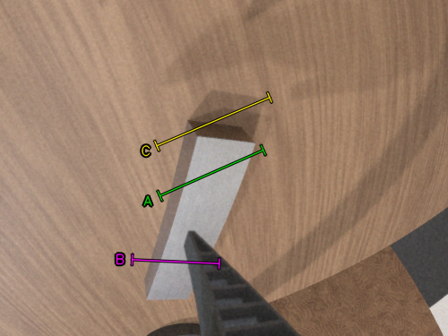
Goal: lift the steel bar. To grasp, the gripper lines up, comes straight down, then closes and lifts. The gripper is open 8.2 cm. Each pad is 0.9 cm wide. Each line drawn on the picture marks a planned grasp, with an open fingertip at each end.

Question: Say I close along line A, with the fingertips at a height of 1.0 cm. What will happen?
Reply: It swings in the fingers, since they grip too far from its center of mass.
